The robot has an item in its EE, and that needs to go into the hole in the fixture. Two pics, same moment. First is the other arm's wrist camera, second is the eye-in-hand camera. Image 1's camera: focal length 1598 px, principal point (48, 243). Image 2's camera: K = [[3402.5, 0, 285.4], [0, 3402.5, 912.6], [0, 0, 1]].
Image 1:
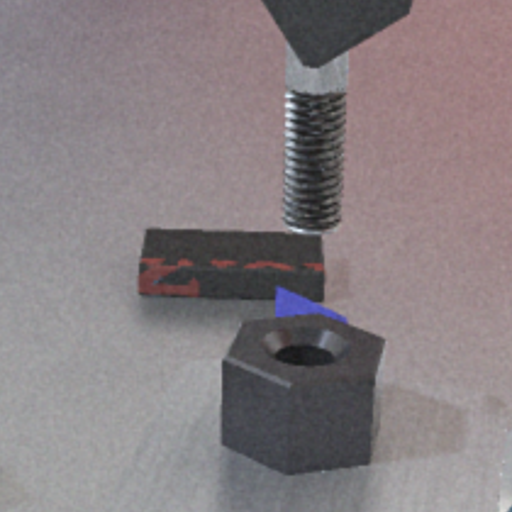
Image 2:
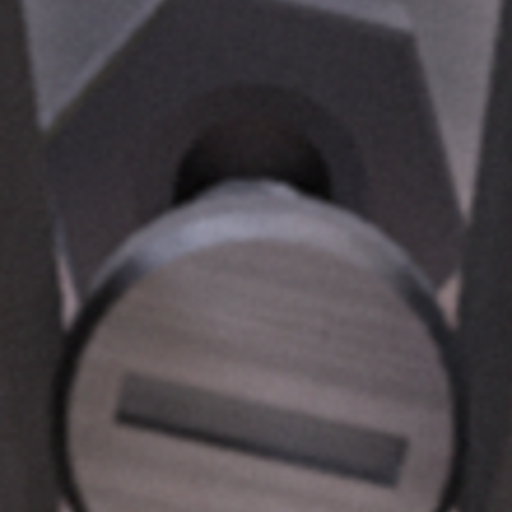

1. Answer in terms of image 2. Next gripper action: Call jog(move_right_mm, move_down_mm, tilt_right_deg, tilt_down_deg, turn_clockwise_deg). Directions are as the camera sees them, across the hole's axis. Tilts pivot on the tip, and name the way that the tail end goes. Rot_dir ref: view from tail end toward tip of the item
jog(0.0, -0.1, -1, 1, 0)

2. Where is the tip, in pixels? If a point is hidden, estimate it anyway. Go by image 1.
(311, 225)

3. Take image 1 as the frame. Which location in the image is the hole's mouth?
(305, 346)

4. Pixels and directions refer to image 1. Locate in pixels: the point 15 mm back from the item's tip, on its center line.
(316, 77)

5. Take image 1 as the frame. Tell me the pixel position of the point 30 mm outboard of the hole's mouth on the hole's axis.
(318, 60)

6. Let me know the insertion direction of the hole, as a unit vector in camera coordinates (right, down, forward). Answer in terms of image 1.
[0.02, 0.92, 0.39]

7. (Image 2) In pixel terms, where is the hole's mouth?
(252, 203)

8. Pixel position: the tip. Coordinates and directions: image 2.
(251, 264)

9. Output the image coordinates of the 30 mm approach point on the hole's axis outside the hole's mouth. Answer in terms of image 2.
(249, 356)

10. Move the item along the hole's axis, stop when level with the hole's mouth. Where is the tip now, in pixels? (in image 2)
(252, 206)

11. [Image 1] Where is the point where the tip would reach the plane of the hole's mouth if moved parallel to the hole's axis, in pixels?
(306, 346)
